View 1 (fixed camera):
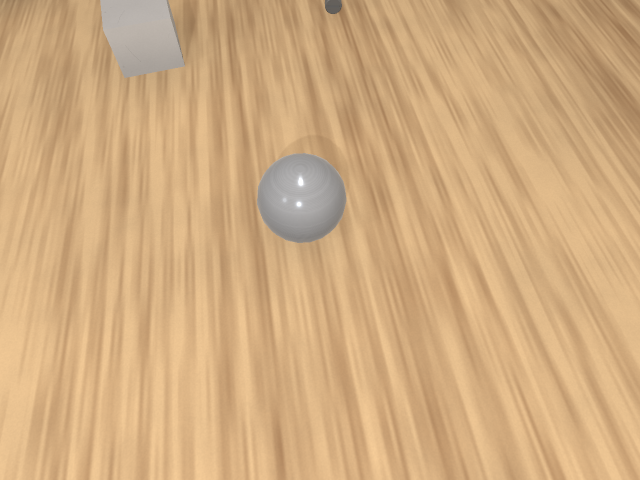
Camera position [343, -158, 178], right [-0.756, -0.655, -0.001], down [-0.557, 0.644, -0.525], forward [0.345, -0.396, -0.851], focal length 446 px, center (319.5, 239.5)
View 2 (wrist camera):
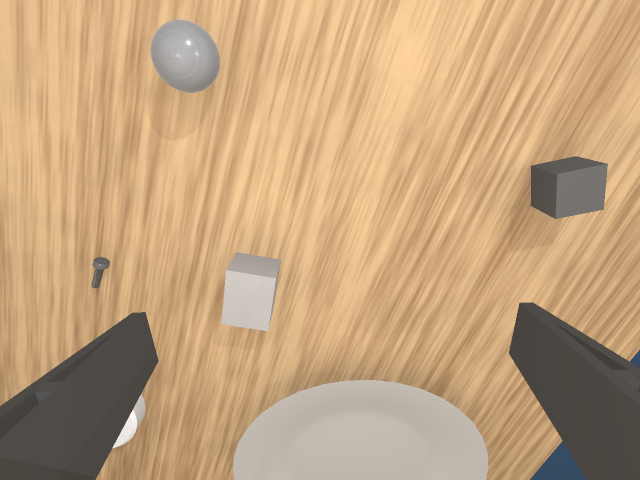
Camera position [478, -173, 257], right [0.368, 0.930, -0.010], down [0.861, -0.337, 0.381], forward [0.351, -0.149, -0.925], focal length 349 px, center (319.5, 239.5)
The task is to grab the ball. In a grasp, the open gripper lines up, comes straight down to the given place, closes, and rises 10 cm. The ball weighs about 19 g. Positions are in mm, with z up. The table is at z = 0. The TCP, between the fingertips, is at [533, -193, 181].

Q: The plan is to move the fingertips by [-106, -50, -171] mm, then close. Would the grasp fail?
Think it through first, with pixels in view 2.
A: Open fingertips: [117, 60] and [266, 54]
Their height above the table: 10 mm
Way in: clear.
The fingers overlap it by 30 mm from their tips.
Width at the pads: 39 mm
Once gripped, the pads press on it head-on.
Weight: about 19 g
Center of mass: [186, 57], 1 mm horizontally from the middle of where it's gripped
The pads can hold that.
Answer: No.
